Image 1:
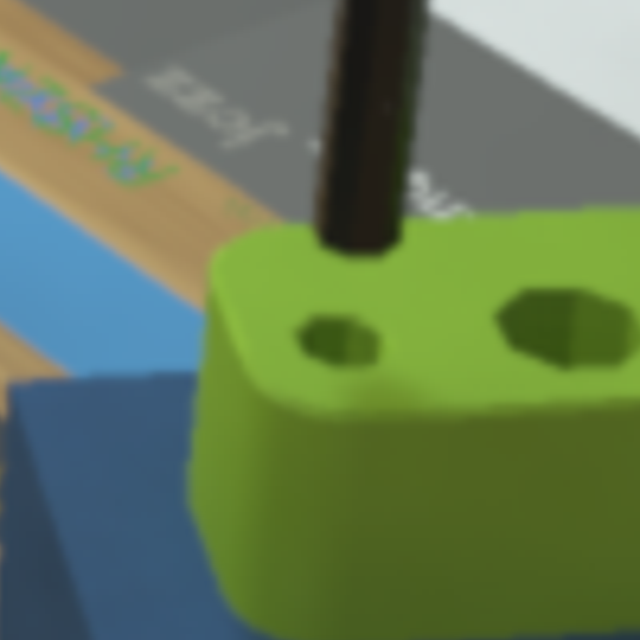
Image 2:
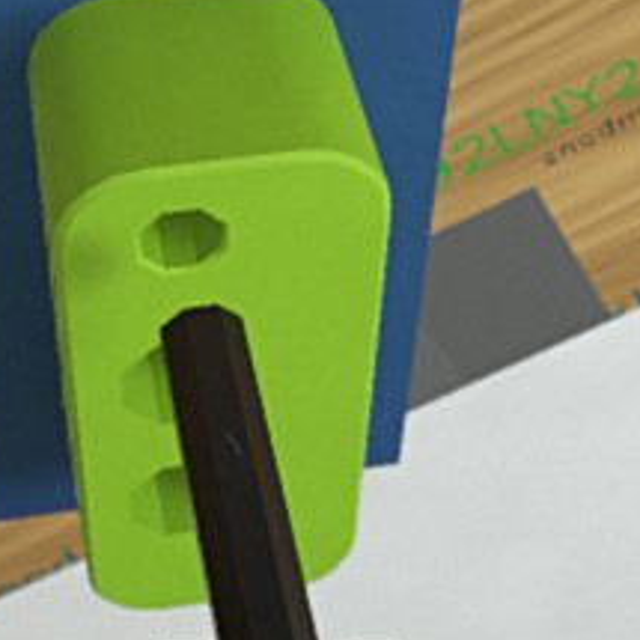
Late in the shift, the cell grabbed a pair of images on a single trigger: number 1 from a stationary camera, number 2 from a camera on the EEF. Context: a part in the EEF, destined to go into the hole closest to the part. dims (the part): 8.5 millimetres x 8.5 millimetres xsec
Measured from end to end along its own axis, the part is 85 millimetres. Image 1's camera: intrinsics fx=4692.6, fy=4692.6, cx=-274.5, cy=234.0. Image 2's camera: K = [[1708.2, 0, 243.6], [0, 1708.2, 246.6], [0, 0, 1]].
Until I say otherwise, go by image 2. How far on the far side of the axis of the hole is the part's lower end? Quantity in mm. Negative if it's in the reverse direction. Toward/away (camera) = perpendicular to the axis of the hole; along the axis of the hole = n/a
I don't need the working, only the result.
0.1
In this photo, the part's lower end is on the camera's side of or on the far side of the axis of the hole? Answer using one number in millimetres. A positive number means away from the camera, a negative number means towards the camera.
0.1
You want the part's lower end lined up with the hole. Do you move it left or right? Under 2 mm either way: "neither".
neither
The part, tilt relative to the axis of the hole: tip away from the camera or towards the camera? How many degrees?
0°
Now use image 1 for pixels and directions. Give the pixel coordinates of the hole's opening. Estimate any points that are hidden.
(343, 339)
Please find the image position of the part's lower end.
(356, 238)
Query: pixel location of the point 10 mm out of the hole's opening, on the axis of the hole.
(352, 257)
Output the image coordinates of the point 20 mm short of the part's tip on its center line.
(375, 66)
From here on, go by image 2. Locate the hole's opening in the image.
(182, 243)
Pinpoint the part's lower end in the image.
(200, 331)
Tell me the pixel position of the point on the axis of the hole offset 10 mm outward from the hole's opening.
(197, 313)
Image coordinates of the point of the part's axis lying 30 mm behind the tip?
(254, 583)
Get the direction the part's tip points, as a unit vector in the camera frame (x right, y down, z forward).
[-0.18, -0.72, 0.67]
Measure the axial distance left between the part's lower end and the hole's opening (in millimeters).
12.3 mm
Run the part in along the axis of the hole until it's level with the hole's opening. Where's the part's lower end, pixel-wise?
(182, 243)
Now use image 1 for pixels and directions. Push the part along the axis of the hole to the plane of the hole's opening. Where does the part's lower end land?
(344, 339)
